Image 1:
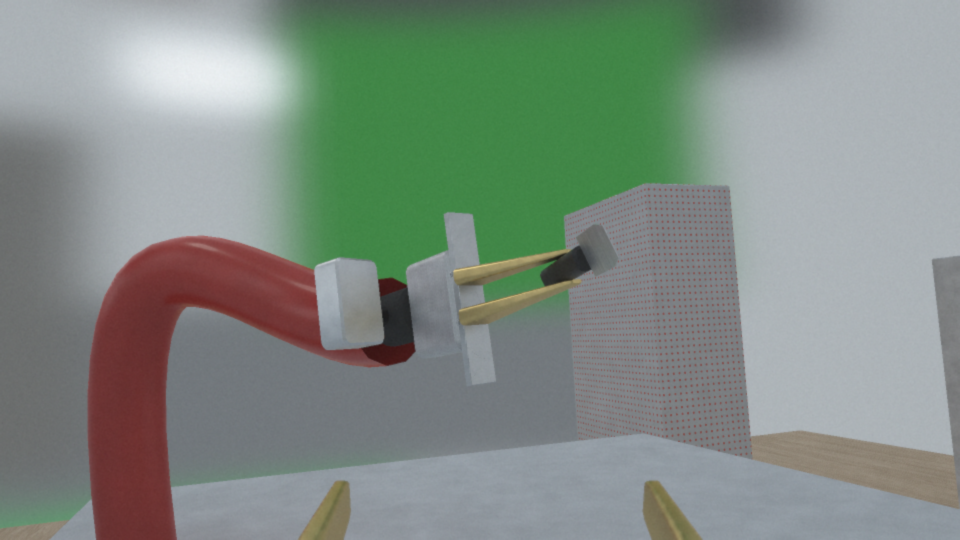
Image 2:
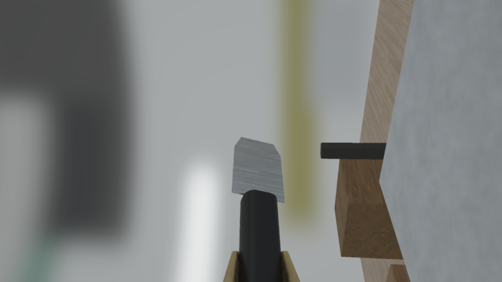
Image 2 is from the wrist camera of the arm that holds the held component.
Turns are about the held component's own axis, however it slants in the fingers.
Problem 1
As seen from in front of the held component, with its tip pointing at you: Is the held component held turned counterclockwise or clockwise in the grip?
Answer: Counterclockwise
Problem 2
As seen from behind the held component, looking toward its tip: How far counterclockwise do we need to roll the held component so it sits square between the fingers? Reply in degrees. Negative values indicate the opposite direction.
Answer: 18
